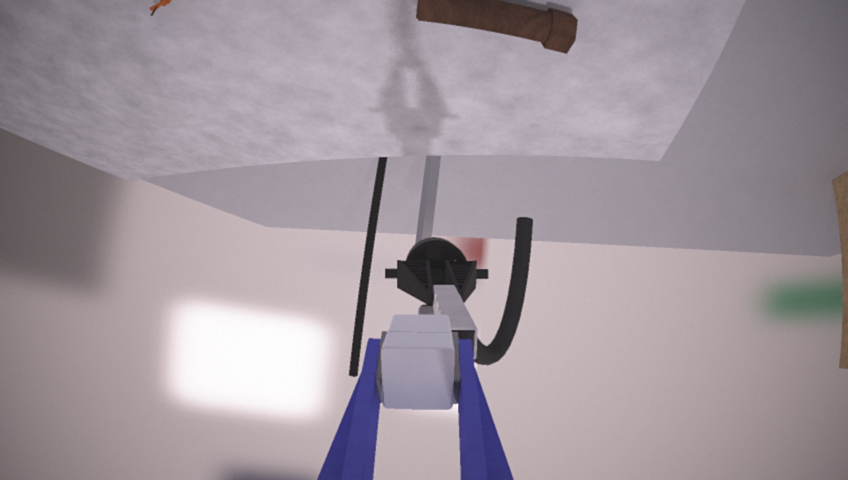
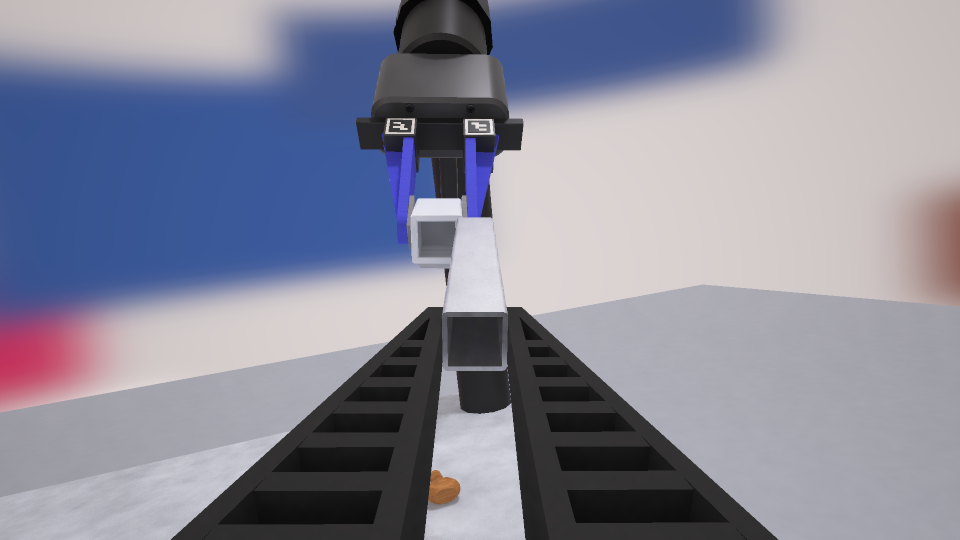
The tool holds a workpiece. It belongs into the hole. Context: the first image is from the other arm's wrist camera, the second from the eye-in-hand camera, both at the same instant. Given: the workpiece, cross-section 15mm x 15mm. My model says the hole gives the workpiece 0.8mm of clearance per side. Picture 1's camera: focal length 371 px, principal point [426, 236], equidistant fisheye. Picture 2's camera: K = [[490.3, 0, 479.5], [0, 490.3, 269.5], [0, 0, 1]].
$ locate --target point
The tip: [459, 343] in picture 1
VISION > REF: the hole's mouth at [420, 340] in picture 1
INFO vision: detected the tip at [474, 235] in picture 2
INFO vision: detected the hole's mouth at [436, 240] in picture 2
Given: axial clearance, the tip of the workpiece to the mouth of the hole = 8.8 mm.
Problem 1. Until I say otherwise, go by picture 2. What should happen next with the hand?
Tilt the workpiece's back end 2.1° right, pivoting on its tip. Shift the workpiece 16.4 mm left and 4.9 mm away from the camera. Then slide it straight in.
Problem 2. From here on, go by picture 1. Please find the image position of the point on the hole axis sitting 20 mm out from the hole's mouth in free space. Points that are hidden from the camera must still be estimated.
[422, 325]
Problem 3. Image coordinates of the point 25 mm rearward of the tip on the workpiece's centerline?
[454, 327]
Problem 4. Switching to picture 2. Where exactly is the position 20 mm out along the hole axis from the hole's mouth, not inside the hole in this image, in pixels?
[434, 254]
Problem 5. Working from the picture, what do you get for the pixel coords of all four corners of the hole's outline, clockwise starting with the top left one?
[417, 221], [455, 221], [455, 257], [418, 258]
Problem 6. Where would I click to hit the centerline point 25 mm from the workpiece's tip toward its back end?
[474, 251]
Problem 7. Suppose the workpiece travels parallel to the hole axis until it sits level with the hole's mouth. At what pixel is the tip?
[474, 229]
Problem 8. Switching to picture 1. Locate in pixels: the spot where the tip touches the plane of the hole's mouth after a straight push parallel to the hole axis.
[461, 351]
